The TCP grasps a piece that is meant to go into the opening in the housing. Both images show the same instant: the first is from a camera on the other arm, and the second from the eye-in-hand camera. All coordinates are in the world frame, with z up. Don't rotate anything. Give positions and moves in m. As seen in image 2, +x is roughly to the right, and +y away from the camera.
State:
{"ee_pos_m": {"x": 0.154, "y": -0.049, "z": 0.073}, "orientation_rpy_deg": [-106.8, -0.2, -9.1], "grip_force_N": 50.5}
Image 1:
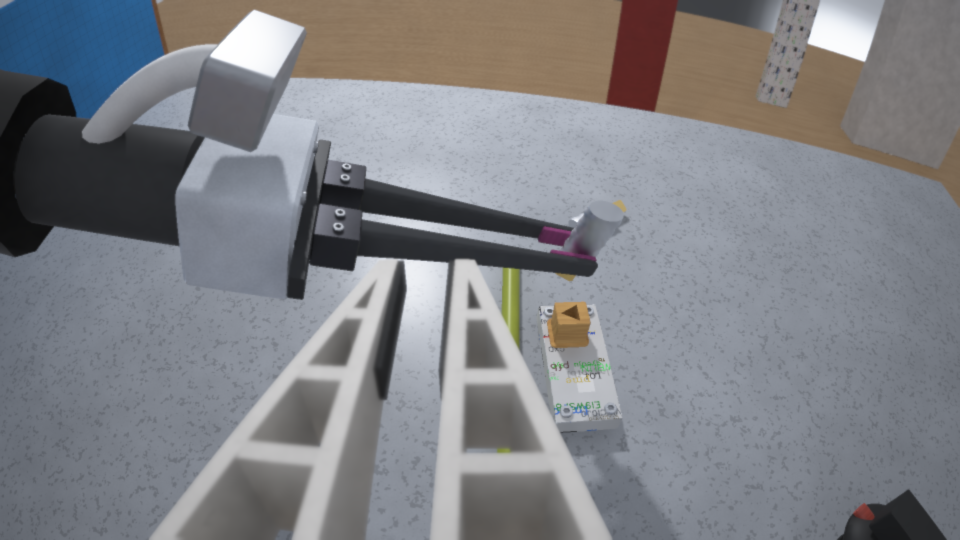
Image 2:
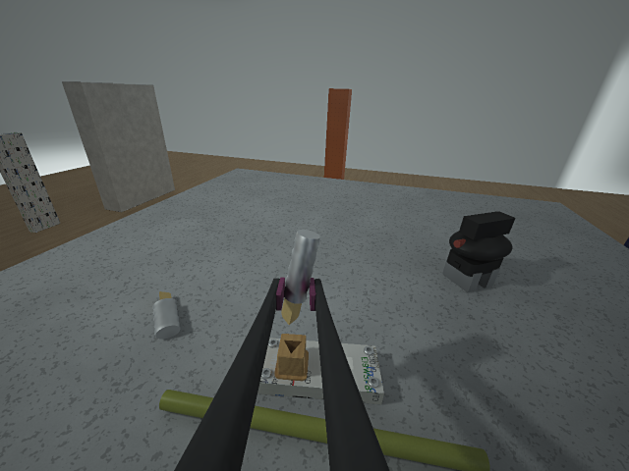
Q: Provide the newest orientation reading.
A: [-106.8, -0.2, -9.1]

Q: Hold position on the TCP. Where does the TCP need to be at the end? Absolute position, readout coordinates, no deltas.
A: {"x": 0.154, "y": -0.049, "z": 0.073}

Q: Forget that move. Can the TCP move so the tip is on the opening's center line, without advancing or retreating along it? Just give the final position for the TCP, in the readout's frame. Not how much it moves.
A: {"x": 0.157, "y": -0.041, "z": 0.073}
